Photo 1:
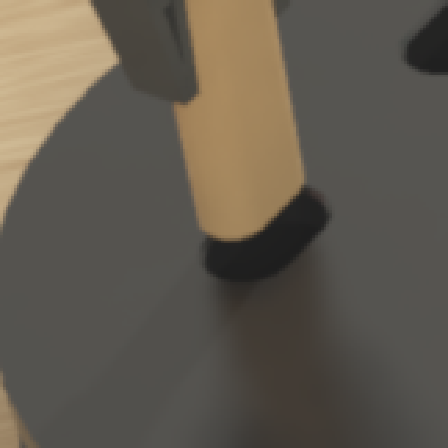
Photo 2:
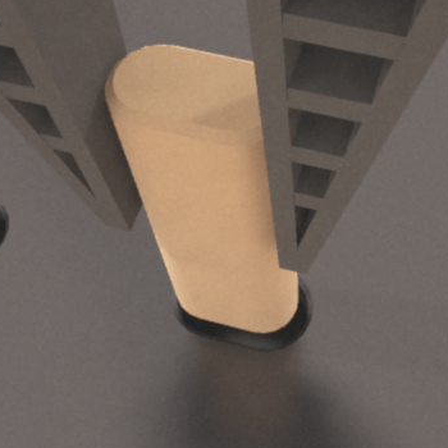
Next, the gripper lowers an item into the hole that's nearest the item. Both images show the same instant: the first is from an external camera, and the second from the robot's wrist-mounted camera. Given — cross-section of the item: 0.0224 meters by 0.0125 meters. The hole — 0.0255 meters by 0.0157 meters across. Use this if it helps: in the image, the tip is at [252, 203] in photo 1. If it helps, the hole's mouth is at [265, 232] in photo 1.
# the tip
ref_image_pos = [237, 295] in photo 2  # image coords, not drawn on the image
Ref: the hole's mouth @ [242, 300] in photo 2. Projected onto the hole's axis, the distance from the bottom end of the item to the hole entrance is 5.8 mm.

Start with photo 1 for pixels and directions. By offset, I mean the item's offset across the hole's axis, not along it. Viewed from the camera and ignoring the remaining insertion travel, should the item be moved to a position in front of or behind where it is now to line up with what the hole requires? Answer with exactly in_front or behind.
in_front

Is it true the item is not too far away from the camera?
No

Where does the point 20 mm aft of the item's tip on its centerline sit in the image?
[233, 109]

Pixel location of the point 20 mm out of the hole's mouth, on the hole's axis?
[247, 139]

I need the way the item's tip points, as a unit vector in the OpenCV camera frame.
[0.06, 0.67, 0.74]

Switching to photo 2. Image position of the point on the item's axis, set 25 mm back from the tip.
[224, 230]

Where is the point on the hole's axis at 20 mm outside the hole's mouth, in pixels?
[233, 253]

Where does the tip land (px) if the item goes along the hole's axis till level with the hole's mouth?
[240, 308]

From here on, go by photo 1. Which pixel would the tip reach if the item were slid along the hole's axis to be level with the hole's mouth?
[258, 230]

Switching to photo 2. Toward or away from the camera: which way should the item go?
Away from the camera

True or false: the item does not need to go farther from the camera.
False

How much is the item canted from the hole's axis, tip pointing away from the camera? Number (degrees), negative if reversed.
0
